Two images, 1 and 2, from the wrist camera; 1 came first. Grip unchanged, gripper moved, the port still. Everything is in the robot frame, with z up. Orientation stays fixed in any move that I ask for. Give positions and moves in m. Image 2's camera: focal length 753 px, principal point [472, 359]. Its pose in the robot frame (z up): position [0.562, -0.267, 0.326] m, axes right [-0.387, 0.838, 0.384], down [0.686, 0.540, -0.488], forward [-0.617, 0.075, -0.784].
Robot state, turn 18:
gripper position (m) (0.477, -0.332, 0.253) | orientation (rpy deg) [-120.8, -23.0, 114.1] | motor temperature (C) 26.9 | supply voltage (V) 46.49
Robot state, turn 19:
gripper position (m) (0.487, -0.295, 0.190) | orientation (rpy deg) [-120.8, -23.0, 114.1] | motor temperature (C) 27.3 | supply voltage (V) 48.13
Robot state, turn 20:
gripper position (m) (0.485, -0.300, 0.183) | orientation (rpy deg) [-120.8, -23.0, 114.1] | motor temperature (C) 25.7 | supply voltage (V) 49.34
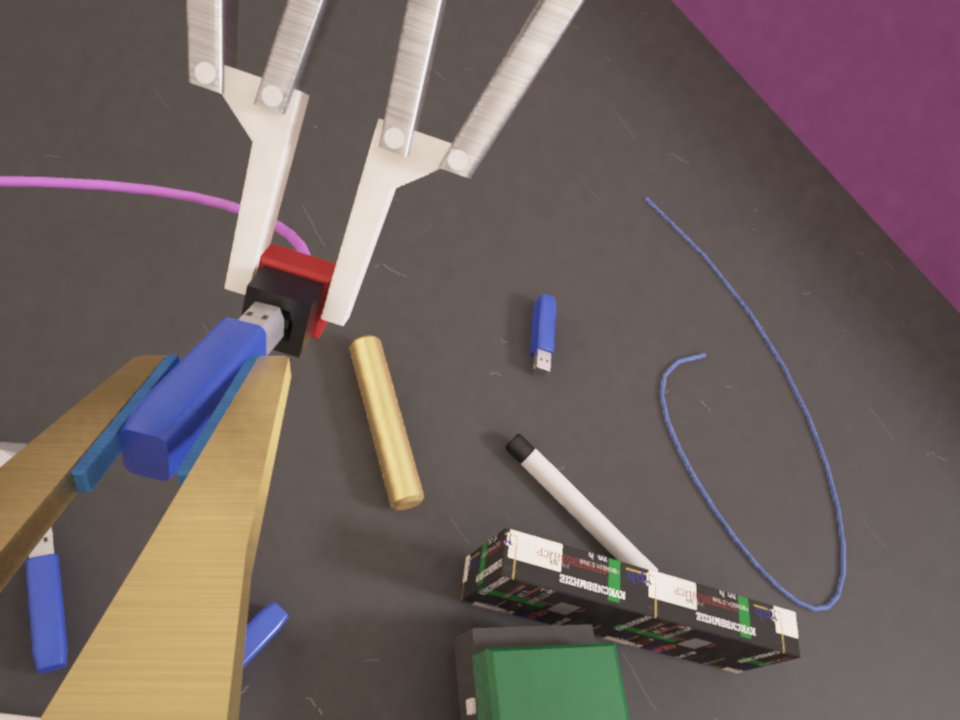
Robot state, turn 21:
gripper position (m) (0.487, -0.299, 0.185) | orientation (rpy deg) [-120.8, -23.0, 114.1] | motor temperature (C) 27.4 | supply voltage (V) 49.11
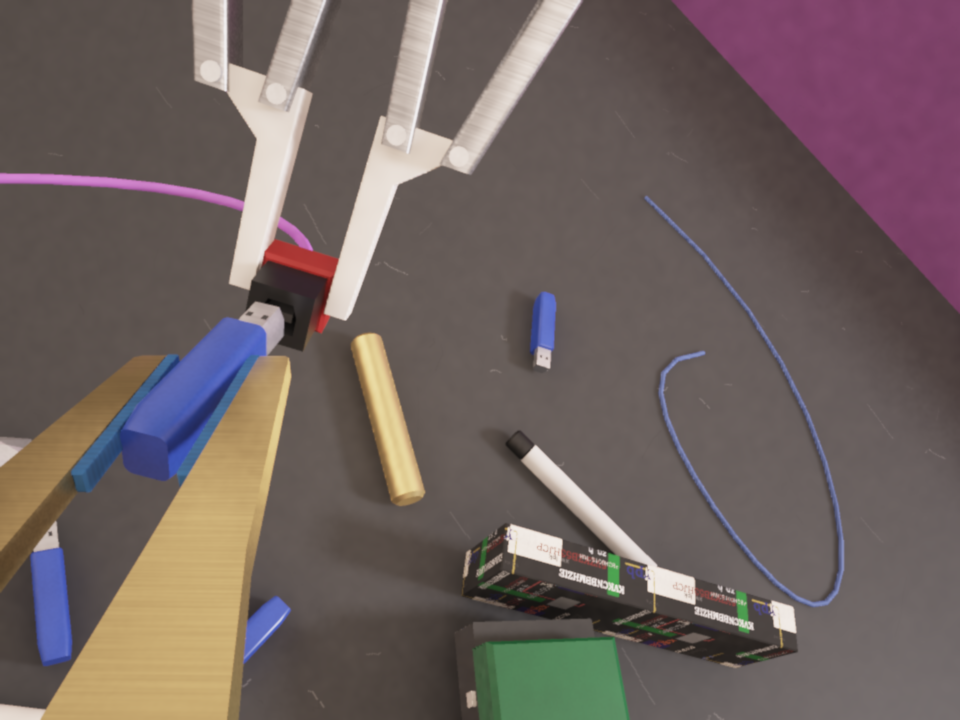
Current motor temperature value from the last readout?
27.4 C
